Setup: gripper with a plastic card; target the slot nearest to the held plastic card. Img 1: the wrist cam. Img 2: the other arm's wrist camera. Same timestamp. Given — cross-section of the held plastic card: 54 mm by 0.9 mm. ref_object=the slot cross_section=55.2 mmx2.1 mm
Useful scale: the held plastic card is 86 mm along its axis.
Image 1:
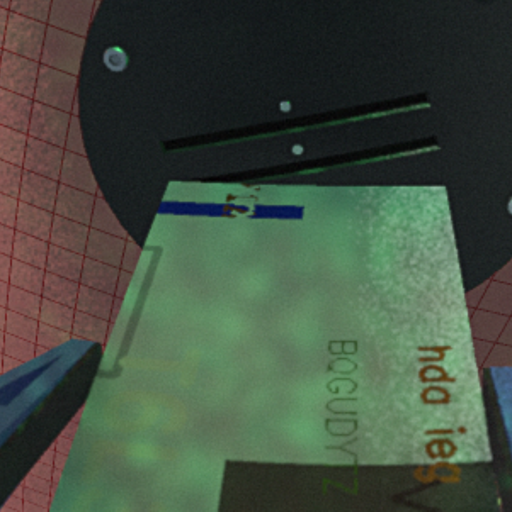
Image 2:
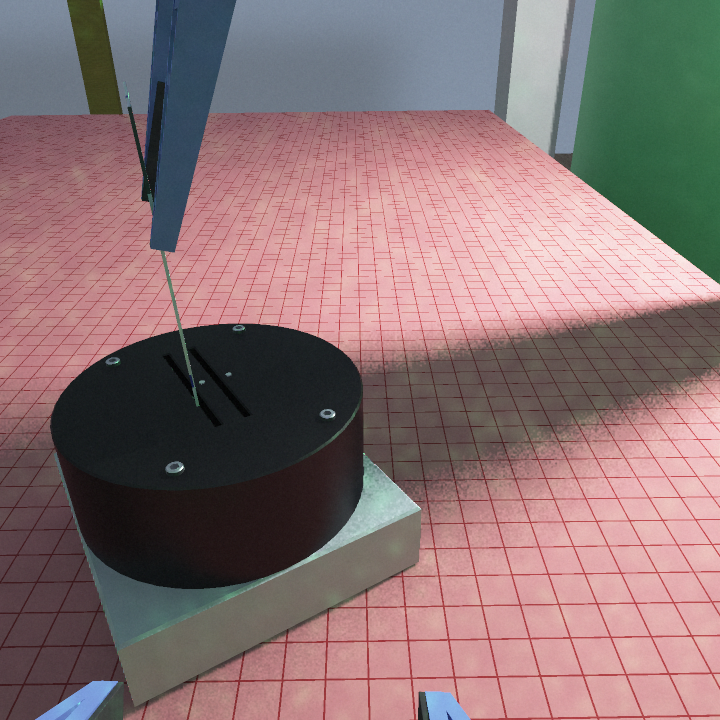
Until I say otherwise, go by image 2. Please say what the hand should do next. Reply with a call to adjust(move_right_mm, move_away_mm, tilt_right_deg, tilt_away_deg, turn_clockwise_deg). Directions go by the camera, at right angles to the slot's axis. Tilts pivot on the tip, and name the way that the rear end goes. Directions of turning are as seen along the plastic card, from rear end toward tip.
adjust(-0.8, 1.3, 3, 1, -13)
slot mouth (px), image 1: (303, 167)
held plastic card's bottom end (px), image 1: (305, 187)
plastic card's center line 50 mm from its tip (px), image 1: (285, 379)
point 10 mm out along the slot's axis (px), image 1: (299, 192)
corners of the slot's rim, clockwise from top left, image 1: (177, 183), (433, 138), (435, 147), (180, 192)
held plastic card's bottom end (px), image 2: (188, 364)
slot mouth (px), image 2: (189, 386)
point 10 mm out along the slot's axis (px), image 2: (185, 361)
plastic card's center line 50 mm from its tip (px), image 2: (156, 221)
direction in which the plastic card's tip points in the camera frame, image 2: [0.06, 0.86, 0.51]
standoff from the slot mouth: 9.3 mm
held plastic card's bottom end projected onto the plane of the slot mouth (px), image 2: (192, 387)
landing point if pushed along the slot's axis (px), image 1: (309, 164)
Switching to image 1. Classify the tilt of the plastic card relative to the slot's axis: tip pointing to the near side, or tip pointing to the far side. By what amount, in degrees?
near side, 3°
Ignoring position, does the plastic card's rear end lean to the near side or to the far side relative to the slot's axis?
far side
